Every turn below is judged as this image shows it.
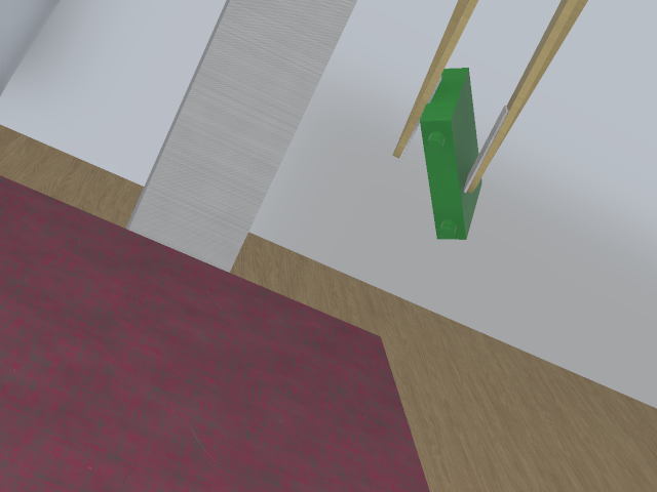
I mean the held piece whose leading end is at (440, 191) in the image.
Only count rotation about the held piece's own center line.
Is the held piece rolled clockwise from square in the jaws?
no
